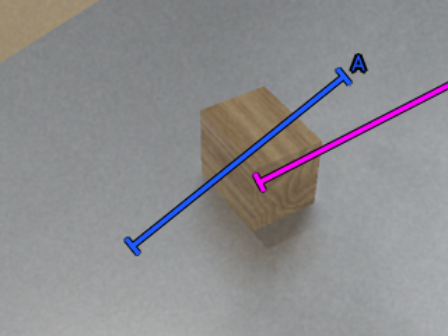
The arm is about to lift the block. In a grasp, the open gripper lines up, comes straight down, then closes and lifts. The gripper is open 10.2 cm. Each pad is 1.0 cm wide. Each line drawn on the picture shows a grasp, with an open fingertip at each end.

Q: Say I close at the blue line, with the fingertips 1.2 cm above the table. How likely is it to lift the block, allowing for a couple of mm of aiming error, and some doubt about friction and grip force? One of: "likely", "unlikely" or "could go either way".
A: likely
